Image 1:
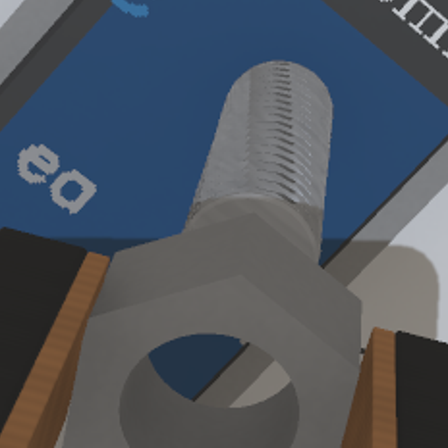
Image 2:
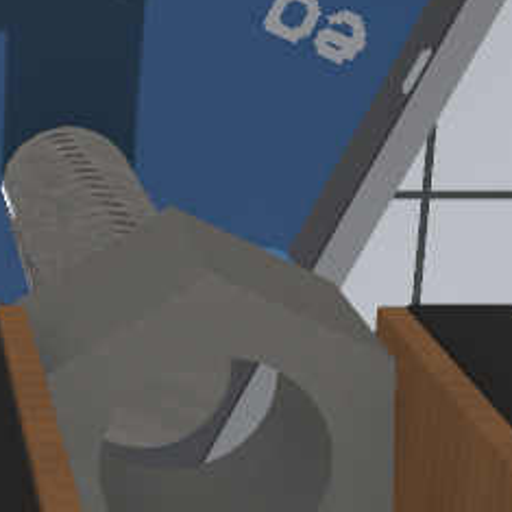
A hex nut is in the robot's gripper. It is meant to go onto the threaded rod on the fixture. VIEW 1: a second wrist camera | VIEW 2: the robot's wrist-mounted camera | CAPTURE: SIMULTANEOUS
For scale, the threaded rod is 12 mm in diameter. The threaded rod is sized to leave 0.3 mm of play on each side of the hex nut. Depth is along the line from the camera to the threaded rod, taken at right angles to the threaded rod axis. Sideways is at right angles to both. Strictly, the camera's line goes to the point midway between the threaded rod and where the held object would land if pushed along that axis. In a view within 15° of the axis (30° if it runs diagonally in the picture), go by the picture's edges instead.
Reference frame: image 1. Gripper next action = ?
Move the hex nut 3.3 mm to the near side. Then guide it straight on.
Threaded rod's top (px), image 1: (248, 258)
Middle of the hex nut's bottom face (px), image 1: (226, 337)
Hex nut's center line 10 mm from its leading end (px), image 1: (209, 411)
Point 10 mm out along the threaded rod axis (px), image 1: (235, 320)
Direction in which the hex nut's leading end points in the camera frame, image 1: [-0.03, -0.26, 0.96]
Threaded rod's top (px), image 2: (145, 371)
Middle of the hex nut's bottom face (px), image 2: (173, 375)
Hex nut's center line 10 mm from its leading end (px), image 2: (214, 463)
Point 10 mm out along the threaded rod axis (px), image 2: (180, 451)
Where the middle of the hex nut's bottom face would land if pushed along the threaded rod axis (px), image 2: (150, 324)
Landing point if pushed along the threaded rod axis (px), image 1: (236, 293)
